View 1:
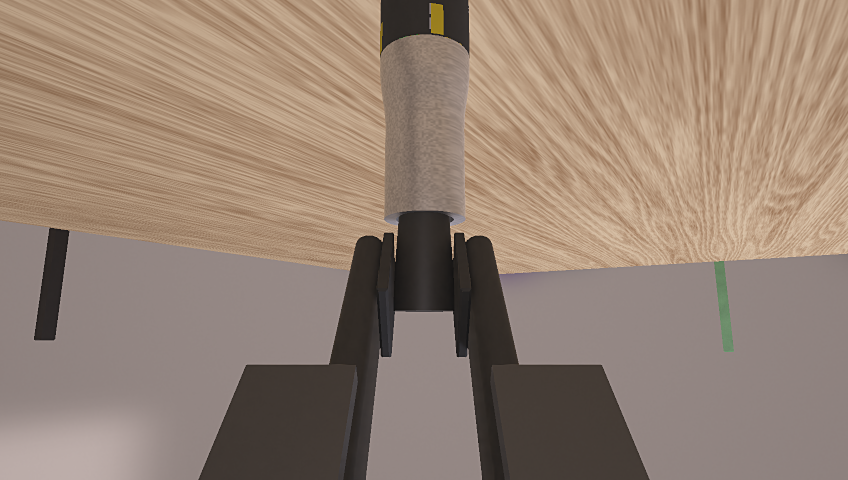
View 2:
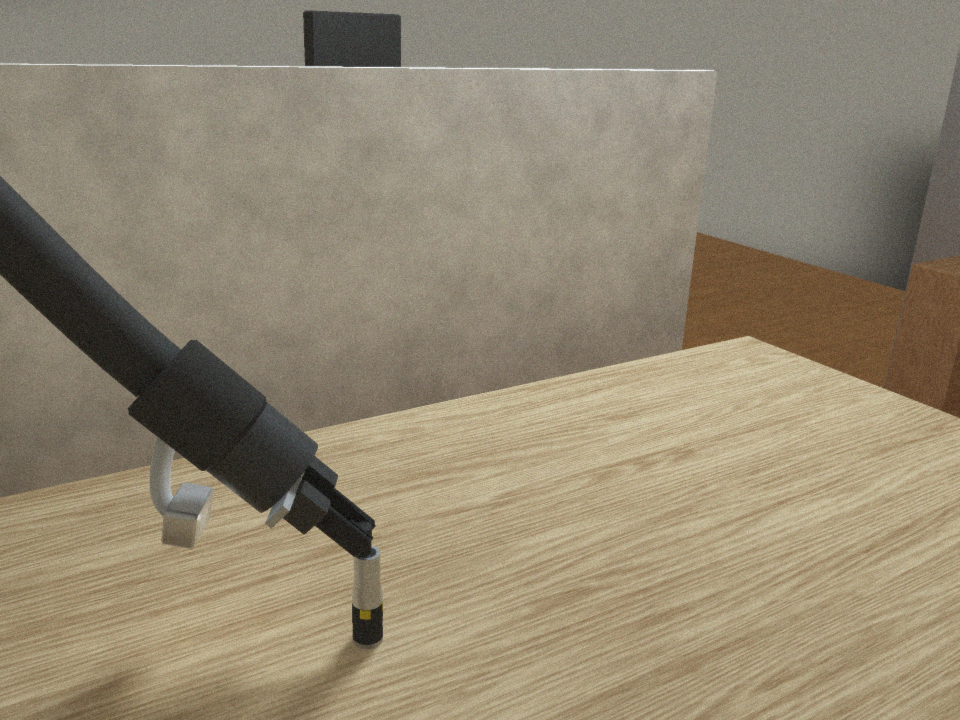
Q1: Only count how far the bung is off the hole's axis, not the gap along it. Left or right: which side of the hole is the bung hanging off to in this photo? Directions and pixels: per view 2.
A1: left
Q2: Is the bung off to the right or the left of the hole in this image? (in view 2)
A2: The left
